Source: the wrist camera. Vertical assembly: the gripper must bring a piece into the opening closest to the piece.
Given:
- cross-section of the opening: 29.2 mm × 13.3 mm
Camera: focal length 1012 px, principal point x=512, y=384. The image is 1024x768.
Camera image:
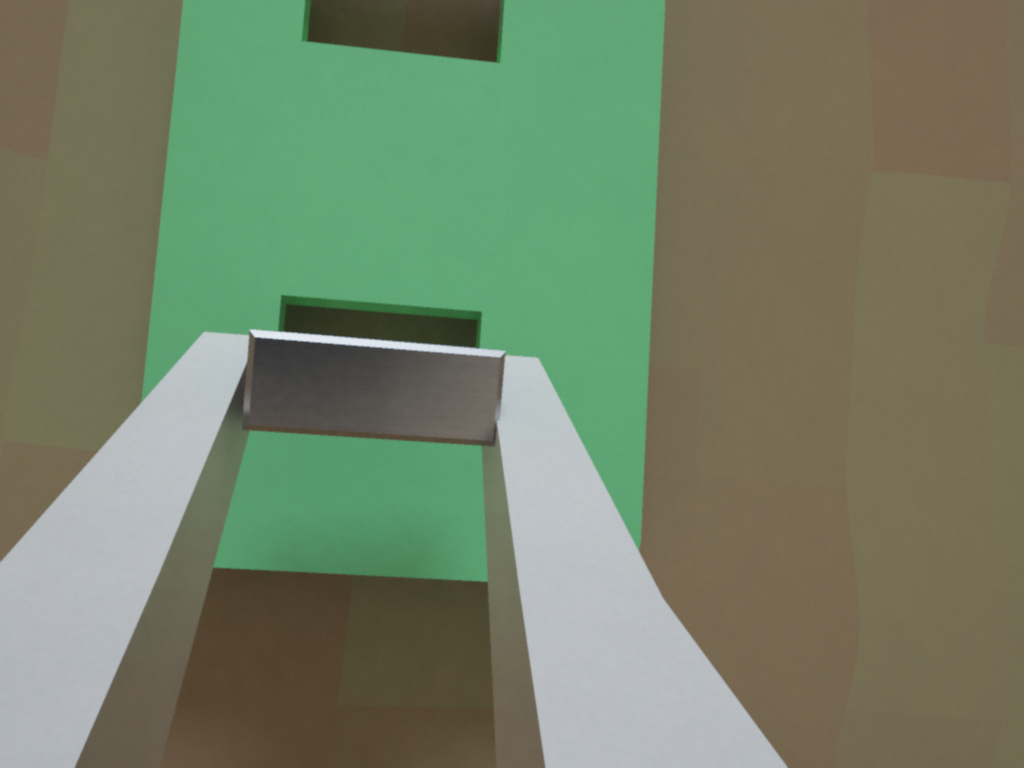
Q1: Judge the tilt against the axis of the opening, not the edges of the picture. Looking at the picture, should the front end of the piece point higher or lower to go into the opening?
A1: lower
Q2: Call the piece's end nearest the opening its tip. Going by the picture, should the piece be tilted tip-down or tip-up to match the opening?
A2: tip-down
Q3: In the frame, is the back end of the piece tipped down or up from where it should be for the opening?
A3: down
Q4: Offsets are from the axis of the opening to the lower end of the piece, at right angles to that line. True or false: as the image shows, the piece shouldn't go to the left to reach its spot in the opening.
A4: True
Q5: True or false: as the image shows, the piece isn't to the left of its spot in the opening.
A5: False
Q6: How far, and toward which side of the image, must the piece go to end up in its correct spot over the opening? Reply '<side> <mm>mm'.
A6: right 1.7mm
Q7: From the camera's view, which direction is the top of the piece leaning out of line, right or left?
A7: Right
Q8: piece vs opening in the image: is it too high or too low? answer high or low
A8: low
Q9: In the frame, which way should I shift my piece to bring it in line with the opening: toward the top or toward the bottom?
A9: top
